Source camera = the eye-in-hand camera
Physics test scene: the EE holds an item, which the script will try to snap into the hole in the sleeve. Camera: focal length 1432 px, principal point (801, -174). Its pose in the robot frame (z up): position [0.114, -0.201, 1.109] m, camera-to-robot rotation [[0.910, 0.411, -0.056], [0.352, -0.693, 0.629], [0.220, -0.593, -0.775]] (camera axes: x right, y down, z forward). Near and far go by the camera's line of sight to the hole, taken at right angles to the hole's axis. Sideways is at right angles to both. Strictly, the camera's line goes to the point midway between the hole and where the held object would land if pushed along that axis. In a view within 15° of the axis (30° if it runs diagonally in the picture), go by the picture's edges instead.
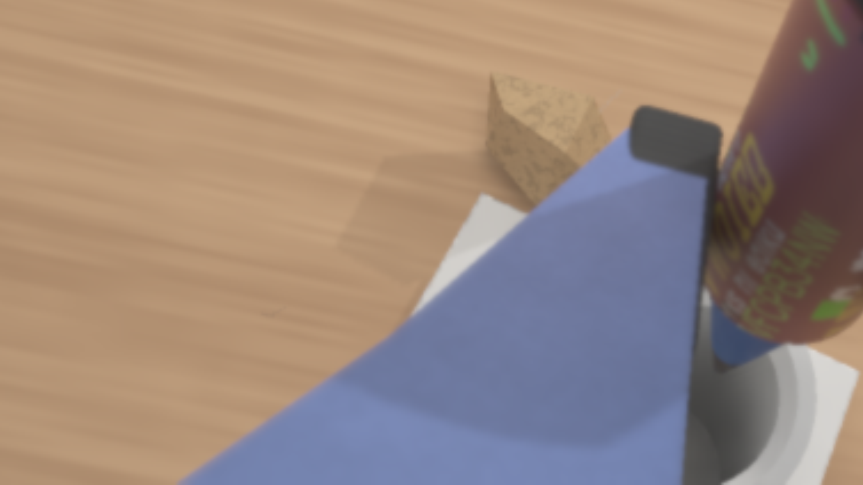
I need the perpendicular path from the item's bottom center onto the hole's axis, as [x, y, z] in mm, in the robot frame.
[-1.4, -0.7, 0.0]
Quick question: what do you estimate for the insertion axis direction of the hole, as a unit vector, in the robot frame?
[0.00, 0.00, -1.00]
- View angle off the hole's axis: 18 deg
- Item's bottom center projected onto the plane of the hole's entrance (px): (707, 388)
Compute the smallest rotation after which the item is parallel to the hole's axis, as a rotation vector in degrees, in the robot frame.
[0, 0, 0]
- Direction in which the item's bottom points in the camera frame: [-0.22, 0.59, 0.78]
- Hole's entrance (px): (694, 388)
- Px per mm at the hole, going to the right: 8.6
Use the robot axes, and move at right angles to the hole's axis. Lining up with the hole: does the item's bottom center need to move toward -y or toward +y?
-y
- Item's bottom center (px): (720, 365)
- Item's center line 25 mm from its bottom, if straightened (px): (765, 289)
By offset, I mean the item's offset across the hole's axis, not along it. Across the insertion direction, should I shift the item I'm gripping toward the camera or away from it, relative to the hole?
I should shift it toward the camera.
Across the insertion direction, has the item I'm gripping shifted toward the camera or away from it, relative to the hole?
It has shifted away from the camera.
